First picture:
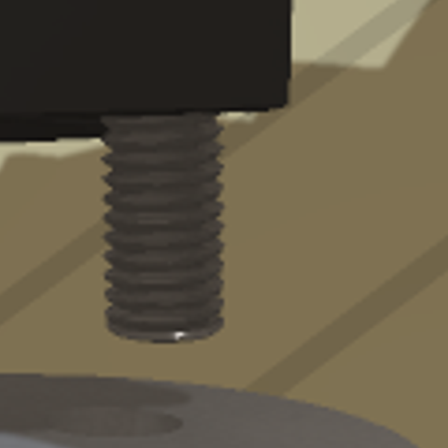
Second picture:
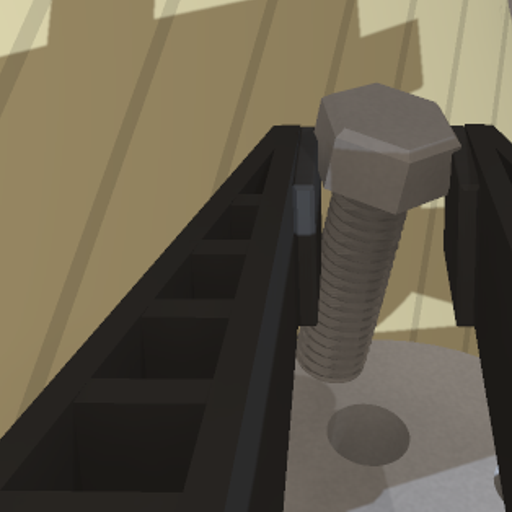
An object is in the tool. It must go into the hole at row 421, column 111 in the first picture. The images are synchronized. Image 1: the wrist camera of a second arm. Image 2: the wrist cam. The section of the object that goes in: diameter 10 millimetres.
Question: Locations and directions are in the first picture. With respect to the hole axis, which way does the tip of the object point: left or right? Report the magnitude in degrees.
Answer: Right, 1°
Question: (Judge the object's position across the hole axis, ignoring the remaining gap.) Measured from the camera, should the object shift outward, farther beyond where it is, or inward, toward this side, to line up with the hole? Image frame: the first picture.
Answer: Inward
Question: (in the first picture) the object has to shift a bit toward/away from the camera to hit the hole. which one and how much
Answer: toward, 7.8 mm
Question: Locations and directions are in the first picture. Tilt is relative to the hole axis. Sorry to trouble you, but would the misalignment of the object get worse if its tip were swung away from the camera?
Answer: Yes
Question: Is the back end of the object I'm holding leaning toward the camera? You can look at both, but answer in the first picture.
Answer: Yes.
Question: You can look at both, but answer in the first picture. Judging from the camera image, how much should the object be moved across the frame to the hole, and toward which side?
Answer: 4.1 mm toward the left
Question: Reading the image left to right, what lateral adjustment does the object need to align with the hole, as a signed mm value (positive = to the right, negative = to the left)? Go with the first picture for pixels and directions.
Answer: -4.1 mm
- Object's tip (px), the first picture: [164, 327]
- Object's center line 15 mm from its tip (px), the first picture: [162, 146]
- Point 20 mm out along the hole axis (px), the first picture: [114, 163]
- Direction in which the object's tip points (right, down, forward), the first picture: [0.03, 0.98, 0.19]
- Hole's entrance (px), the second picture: [368, 433]
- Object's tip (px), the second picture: [329, 358]
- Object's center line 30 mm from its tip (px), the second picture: [376, 176]
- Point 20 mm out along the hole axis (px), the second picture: [383, 308]
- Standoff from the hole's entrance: 0.63 cm
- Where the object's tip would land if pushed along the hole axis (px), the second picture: [325, 395]
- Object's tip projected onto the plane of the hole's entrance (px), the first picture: [163, 403]
